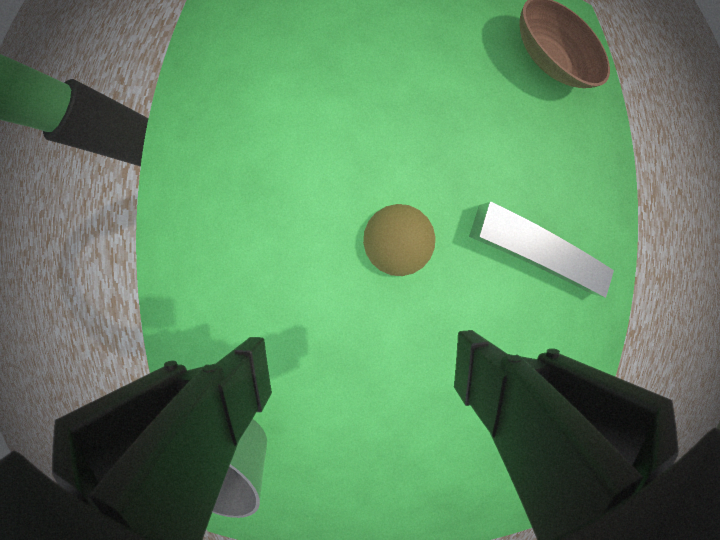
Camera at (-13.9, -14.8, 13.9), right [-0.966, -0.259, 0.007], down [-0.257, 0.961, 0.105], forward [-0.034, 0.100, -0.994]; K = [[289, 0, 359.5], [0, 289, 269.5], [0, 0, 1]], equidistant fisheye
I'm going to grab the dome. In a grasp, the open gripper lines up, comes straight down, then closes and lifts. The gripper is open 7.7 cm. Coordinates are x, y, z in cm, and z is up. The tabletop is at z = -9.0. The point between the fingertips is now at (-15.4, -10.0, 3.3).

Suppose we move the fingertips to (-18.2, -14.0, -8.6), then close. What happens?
It's held firmly, and lifts cleanly.

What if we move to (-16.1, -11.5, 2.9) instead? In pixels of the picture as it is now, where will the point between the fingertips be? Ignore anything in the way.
(390, 334)

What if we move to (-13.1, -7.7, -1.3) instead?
(311, 357)

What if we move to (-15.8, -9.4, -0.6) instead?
(365, 346)

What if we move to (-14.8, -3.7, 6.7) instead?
(307, 523)

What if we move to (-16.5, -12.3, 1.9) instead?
(401, 311)

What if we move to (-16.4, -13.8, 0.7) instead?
(404, 275)

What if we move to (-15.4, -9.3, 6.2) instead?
(357, 423)

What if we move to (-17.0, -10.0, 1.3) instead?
(394, 356)
